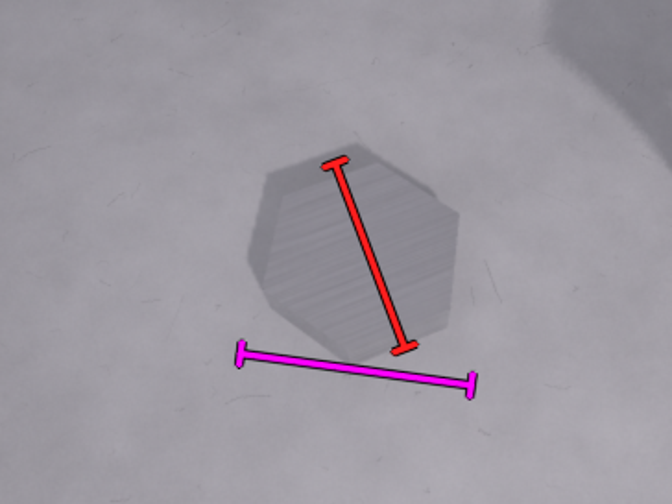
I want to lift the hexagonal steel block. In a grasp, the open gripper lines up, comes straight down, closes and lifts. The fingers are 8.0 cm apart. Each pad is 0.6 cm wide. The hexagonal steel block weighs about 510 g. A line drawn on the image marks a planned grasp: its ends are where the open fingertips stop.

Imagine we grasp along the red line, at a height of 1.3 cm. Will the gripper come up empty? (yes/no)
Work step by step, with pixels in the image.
Open fingertips: (335, 163) and (404, 348)
Way in: clear.
The fingers overlap it by 0.4 cm from their tips.
Width at the pads: 6.5 cm
Once gripped, the pads press on it head-on.
Weight: about 510 g
Center of mass: (364, 261), 0.2 cm horizontally from the middle of where it's gripped
The pads can hold that.
Answer: no
